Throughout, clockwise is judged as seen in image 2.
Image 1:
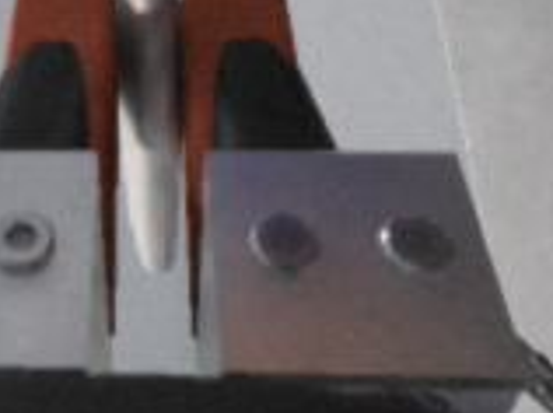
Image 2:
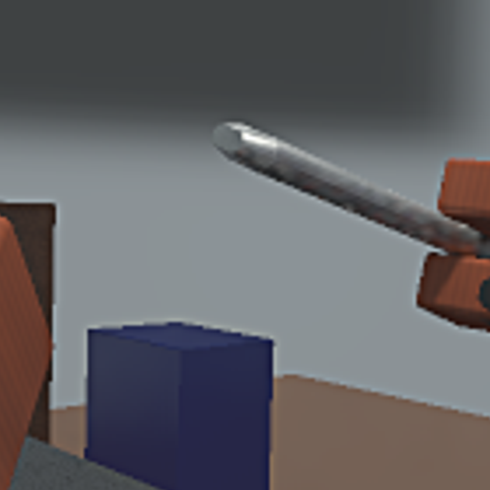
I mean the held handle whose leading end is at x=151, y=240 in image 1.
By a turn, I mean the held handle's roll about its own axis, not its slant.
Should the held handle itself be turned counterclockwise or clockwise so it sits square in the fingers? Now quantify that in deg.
Counterclockwise, 16°
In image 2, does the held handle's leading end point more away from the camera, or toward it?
Toward
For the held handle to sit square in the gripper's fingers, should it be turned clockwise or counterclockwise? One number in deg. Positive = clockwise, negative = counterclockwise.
-16
